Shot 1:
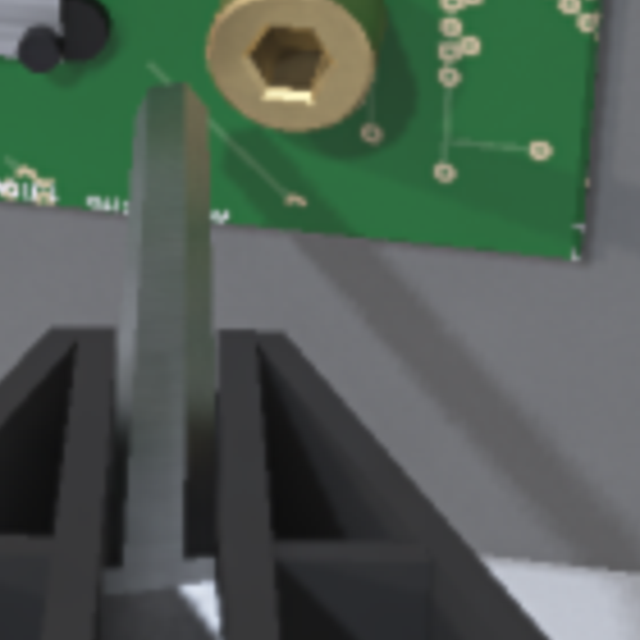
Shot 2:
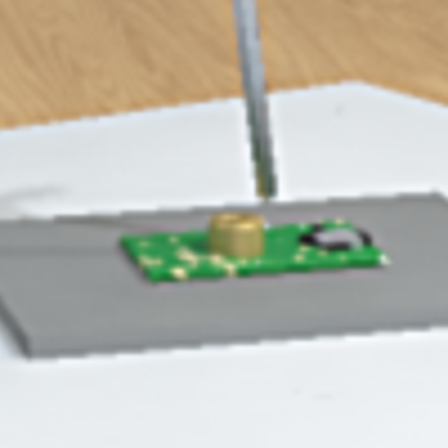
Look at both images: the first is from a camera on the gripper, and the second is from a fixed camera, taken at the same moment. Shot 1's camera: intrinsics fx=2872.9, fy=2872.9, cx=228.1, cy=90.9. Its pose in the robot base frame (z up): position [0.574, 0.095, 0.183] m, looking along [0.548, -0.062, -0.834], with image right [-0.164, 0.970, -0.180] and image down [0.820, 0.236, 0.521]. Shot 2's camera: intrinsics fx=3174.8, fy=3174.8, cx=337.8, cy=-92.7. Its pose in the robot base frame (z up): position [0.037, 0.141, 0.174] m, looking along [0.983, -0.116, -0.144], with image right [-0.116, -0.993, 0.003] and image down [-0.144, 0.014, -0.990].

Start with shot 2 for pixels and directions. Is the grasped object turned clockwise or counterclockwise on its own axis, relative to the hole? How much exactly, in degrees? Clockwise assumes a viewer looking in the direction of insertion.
9 degrees counterclockwise
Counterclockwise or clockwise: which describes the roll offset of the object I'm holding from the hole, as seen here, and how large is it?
Counterclockwise, 9°.
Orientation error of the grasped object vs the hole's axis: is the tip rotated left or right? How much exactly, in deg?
6 degrees right
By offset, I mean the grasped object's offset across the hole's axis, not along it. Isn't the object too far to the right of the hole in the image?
Yes
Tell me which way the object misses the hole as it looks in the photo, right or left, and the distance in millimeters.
Right, 6.6 millimeters
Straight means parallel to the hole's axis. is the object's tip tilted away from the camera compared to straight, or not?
yes
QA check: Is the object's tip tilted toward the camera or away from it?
The tip is tilted 20° away from the camera.
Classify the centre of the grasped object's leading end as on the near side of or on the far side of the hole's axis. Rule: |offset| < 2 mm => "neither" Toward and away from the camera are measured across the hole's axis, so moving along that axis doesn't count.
Far side
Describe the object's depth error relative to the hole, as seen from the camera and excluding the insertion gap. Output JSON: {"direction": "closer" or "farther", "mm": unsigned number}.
{"direction": "farther", "mm": 4.6}
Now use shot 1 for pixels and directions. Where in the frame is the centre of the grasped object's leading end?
[171, 113]
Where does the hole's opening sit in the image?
[288, 63]
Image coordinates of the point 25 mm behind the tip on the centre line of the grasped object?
[169, 220]
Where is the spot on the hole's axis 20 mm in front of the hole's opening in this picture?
[237, 224]
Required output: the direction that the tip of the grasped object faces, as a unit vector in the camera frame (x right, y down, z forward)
[-0.01, -0.25, 0.97]
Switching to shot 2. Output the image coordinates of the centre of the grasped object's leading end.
[267, 195]
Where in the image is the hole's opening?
[235, 217]
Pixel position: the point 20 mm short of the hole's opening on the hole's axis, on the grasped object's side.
[235, 124]
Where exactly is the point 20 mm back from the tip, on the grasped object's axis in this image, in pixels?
[257, 114]
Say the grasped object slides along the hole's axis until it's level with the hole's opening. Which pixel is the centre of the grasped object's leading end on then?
[267, 212]
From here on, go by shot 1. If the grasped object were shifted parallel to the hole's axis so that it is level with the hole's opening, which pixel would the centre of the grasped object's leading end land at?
[181, 86]
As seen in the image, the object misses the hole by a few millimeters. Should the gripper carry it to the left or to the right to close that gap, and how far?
To the right, 6.5 mm
